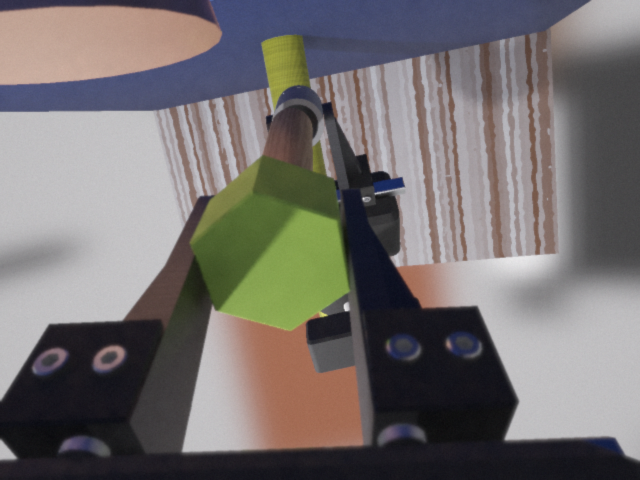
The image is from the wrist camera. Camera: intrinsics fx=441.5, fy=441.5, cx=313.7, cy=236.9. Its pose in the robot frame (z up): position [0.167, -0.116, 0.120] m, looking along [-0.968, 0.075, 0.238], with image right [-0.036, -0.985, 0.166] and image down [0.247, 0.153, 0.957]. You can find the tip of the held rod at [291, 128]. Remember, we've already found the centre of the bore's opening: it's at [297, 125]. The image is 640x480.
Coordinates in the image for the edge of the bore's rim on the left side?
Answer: [277, 122]
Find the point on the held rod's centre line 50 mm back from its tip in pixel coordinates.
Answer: [285, 175]
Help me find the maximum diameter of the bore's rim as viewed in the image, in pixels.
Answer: 41 px
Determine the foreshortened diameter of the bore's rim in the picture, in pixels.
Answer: 41 px
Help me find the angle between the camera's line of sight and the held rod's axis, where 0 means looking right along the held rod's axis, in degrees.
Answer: 15.5°
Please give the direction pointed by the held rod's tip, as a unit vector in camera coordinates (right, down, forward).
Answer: [-0.01, -0.49, 0.87]
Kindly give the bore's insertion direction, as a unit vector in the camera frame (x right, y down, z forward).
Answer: [-0.01, -0.49, 0.87]
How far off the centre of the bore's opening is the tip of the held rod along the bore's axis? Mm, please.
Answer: 3.0 mm
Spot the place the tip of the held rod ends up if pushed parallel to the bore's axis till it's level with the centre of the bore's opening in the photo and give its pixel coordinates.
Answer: [291, 126]
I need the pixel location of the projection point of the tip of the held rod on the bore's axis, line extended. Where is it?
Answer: [297, 127]
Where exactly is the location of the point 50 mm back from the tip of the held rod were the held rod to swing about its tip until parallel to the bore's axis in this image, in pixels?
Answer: [285, 175]
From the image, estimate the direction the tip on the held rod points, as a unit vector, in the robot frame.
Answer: [-0.97, 0.00, -0.26]
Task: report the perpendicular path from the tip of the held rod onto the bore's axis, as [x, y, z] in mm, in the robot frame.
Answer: [0.0, -2.4, 0.1]
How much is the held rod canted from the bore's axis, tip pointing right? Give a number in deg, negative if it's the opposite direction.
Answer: 0.0
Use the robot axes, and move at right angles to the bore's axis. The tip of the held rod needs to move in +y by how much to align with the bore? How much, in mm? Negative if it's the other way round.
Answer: -2.4
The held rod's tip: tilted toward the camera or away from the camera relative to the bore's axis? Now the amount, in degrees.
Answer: 0.0°
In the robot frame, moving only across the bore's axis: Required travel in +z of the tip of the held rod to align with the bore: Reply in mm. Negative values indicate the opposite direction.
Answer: 0.1
